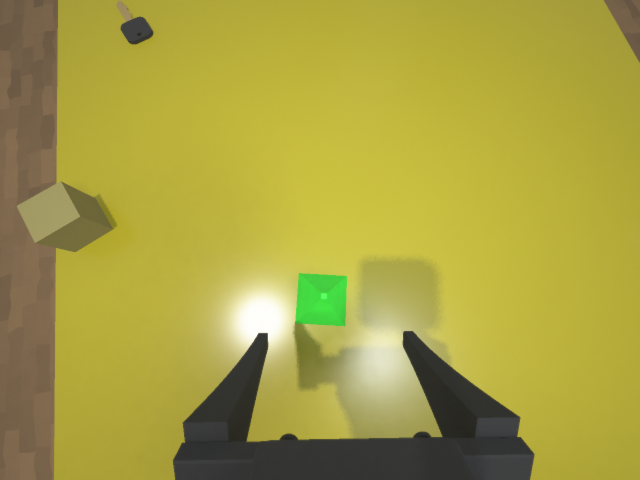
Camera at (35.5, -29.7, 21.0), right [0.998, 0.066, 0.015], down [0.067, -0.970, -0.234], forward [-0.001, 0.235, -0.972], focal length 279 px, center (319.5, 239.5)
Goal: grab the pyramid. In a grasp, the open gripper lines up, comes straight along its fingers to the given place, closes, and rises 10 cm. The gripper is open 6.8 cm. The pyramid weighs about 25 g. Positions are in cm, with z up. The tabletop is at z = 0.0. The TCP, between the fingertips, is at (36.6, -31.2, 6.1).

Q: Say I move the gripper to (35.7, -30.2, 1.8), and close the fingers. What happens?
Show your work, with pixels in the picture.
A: Open fingertips: (267, 315) and (369, 314)
Their height above the table: 1.8 cm
Way in: clear.
The fingers overlap it by 0.9 cm from their tips.
Width at the pads: 2.6 cm
Once gripped, the pads press on it about 20° from head-on.
Weight: about 25 g
Center of mass: (322, 298)
The pads can hold that.
Answer: It's held firmly, and lifts cleanly.

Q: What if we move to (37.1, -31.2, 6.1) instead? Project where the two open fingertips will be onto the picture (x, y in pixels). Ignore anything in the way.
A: (278, 340) and (412, 338)

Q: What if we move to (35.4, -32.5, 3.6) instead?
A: (250, 356) and (367, 355)

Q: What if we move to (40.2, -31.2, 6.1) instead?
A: (338, 344) and (472, 342)

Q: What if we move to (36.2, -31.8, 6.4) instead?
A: (257, 353) and (396, 352)

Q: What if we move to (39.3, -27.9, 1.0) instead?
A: (323, 284) and (418, 284)

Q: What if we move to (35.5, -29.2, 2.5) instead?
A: (263, 299) and (368, 298)

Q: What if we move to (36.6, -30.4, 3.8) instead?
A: (276, 321) and (390, 320)

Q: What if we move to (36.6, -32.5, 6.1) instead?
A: (265, 367) and (403, 365)
